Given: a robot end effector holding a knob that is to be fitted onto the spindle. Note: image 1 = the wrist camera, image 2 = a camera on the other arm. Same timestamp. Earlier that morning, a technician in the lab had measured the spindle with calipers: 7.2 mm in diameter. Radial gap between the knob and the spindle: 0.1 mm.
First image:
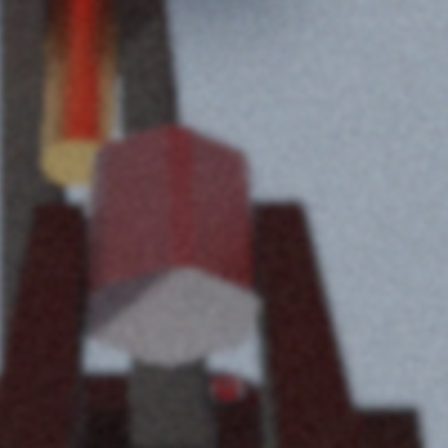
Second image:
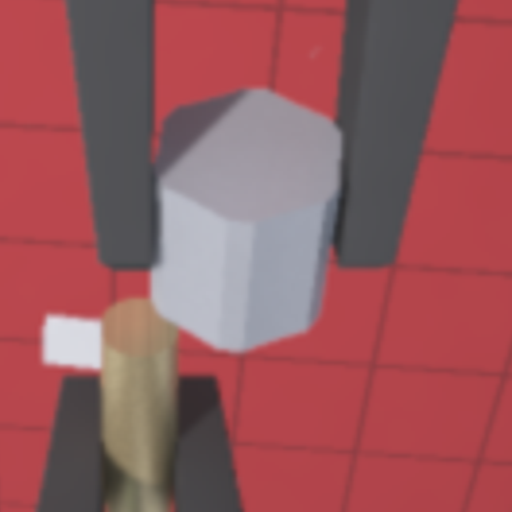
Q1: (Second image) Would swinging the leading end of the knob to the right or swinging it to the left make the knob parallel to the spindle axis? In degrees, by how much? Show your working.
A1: Leading end at (237, 284)
10 mm back along its center line: (244, 203)
If it were straight, that would be at (244, 201)
The difference has a component of 0.4 px to the right
At about 11.98 px/mm, that's 0.4 / 11.98 = 0.0 mm
Its back end leans asin(0.0 / 10) = 0° that way
Answer: 0°
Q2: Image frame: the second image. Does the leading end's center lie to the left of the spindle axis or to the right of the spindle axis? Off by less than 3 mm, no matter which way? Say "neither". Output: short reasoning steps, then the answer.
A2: Leading end at (237, 284), spindle at (139, 327)
Gap along the axis ≈ 3.3 mm
Pushed straight on, it lands at (235, 309)
Its miss has a component of 95.3 px to the right
Scale that way ≈ 11.06 px/mm
Offset = 95.3 / 11.06 = 8.6 mm
Answer: Right
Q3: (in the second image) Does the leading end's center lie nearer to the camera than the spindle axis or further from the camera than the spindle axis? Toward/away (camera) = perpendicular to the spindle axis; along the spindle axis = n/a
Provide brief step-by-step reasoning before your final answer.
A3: The second image: leading end at (237, 284), spindle at (139, 327)
The first image: leading end at (168, 175), spindle at (78, 163)
Let g be the gap along the axis, d the offset away from the second image's camera, and s the offset to the right in the second image
s ≈ 8.6 mm
In the second image it looks 3.8 mm out along the axis: 0.67 g + 0.74 d - 0.04 s = 3.8
In the first image it looks 0.8 mm out along the axis: 0.78 g - 0.63 d - 0.01 s = 0.8
Solving: g = 3.3 mm, d = 2.6 mm
Answer: Further
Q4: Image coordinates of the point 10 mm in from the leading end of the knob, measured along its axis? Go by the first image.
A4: (170, 263)
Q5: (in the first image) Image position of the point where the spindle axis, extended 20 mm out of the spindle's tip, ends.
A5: (72, 338)
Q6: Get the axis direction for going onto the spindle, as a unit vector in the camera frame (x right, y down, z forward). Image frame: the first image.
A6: [0.02, -0.74, 0.67]
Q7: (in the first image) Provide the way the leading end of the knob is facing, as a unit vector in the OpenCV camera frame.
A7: [0.02, -0.76, 0.64]
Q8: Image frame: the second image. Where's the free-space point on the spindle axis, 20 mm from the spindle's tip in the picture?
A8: (139, 157)
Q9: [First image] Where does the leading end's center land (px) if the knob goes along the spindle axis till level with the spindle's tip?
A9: (167, 148)
